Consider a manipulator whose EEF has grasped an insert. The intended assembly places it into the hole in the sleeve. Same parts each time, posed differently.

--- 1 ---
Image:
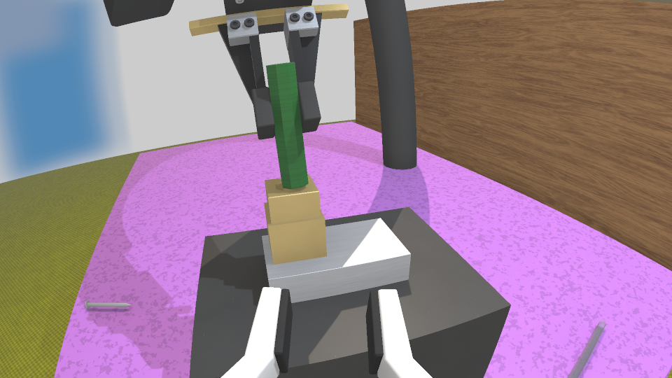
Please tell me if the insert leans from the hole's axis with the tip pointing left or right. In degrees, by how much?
Right, 3 degrees
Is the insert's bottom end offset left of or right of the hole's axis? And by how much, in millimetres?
Right, 3 mm
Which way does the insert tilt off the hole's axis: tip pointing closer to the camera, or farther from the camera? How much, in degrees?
0 degrees
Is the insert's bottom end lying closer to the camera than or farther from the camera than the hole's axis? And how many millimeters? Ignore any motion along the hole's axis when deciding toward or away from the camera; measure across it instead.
Closer, 4 mm
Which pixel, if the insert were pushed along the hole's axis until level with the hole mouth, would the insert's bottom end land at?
(295, 187)
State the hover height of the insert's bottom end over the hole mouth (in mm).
2 mm

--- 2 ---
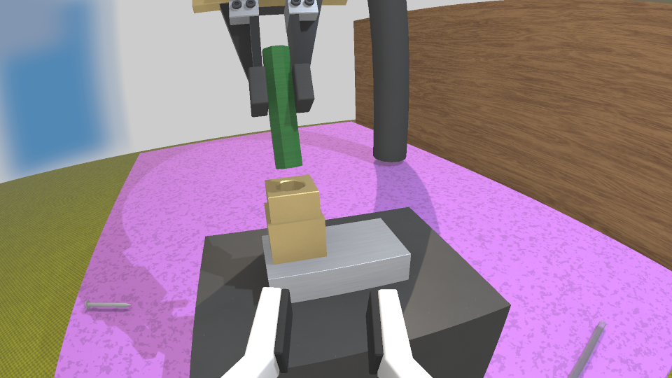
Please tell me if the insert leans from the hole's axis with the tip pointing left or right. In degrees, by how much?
Right, 3 degrees
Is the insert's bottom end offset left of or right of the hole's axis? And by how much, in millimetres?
0 mm
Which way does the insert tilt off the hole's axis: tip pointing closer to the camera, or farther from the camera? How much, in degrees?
Closer, 13 degrees
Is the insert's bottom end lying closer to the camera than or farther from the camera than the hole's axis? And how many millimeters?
Closer, 4 mm
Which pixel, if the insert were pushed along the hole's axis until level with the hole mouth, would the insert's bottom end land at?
(290, 187)
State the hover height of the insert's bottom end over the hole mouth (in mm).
12 mm

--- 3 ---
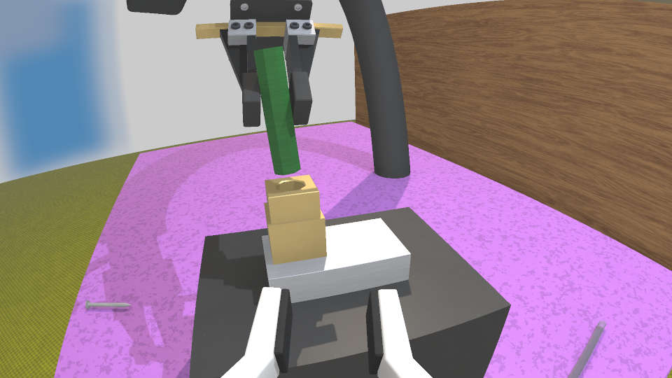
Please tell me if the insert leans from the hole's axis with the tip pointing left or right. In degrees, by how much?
Right, 5 degrees
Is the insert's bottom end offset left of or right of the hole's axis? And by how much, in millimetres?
Left, 1 mm
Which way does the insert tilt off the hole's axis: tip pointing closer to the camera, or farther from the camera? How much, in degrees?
Farther, 1 degree
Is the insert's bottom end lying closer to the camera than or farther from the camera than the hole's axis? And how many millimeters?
Closer, 4 mm
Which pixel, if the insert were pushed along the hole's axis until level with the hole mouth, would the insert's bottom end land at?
(288, 188)
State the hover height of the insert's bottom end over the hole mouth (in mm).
11 mm
